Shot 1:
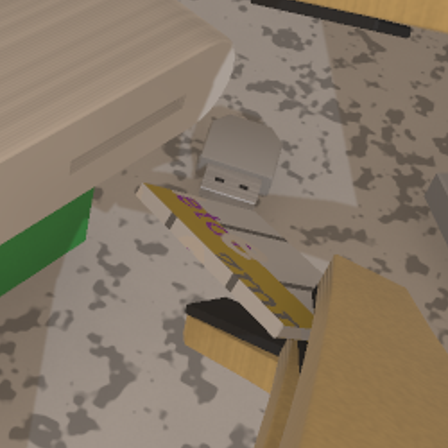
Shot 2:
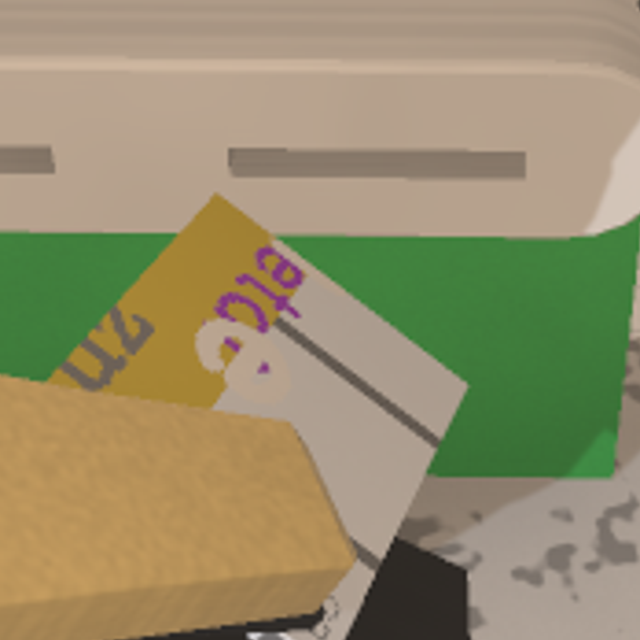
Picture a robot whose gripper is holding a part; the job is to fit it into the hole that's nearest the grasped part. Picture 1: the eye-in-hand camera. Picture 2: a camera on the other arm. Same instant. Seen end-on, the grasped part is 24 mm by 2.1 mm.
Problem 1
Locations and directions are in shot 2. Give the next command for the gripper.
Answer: Tilt the part's back end 17° to the right and 11° away from the viewer, pivoting on its leading end. Roll it 32° anticlockwise, as seen from its back end. Shift the part 2 mm to the right. Then slide it straight in.
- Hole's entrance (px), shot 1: [130, 132]
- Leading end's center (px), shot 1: [197, 202]
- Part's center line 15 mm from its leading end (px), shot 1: [258, 261]
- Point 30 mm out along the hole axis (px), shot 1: [279, 251]
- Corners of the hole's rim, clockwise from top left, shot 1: [70, 161], [186, 93], [182, 107], [68, 175]
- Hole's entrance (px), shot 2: [376, 164]
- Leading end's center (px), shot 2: [336, 296]
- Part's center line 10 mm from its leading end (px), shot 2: [290, 365]
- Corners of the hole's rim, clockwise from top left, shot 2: [227, 148], [526, 151], [525, 179], [229, 176]
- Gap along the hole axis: 16 mm
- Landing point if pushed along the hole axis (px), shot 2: [347, 163]
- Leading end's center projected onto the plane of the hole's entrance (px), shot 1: [118, 139]

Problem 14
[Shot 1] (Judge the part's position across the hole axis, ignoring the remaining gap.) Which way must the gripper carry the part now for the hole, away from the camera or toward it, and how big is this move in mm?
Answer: Away from the camera, 2 mm.

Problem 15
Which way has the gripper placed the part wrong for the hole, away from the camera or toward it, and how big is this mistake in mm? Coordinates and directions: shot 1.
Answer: Toward the camera, 2 mm.

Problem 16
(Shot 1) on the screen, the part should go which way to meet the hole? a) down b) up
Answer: b

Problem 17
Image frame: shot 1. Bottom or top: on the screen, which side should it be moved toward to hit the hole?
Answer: top
